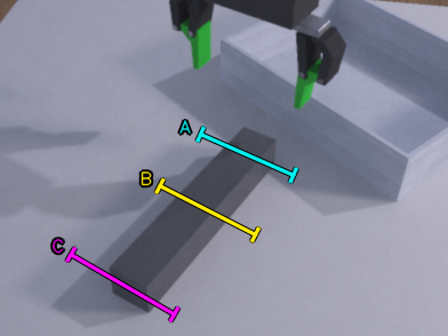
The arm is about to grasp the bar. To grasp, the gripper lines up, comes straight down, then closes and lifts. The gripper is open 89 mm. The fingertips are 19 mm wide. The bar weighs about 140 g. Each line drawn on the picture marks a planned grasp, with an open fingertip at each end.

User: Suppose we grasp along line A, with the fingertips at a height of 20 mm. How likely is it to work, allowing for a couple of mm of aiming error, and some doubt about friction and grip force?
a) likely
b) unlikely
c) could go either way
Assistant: a
